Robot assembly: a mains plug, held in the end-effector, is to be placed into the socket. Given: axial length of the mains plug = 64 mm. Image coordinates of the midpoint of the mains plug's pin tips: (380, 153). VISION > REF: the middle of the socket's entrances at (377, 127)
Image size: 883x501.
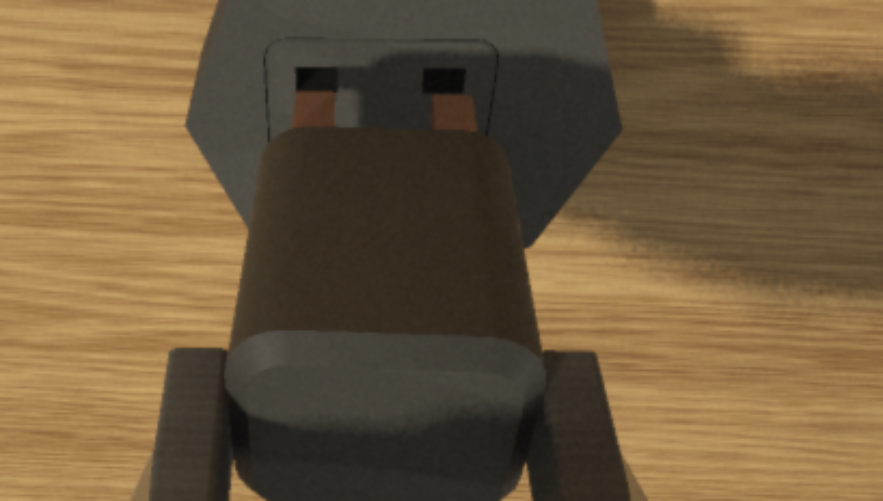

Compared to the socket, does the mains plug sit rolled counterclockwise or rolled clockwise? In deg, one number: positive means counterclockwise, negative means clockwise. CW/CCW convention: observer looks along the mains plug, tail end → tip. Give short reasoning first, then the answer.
Across its tip, its midline runs from (297, 150) to (463, 155)
Matched to the socket, that would run from (297, 151) to (463, 154)
So it's rolled about 0°
Final answer: 0
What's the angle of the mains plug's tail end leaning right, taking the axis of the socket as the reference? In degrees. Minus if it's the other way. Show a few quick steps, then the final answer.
Tip at (380, 153)
50 mm back along its center line: (380, 364)
If it were straight, that would be at (387, 375)
The difference has a component of 6.5 px left
At about 7.58 px/mm, that's 6.5 / 7.58 = 0.9 mm
Its tail end leans asin(0.9 / 50) = 1° that way, so its tip points right
Final answer: -1
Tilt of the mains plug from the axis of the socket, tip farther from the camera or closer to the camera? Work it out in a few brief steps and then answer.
If it were straight, the mains plug would be seen about 35° from end-on
It's seen about 33° from end-on
Its tail end leans 35 - 33 = 2° closer to the camera, so its tip points farther from the camera
Final answer: farther
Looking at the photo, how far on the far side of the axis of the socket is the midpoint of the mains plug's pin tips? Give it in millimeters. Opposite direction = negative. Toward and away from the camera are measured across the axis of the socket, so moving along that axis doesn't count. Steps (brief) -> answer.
Tip at (380, 153), socket at (377, 127)
Gap along the axis ≈ 11.1 mm
Pushed straight in, it lands at (379, 116)
Its miss has a component of 11.1 px closer to the camera
Scale that way ≈ 4.77 px/mm
Offset = 11.1 / 4.77 = 2.3 mm
Final answer: -2.3
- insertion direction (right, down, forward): [0.03, -0.74, 0.67]
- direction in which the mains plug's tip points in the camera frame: [0.05, -0.71, 0.70]
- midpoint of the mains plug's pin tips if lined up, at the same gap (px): (378, 164)
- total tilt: 3°
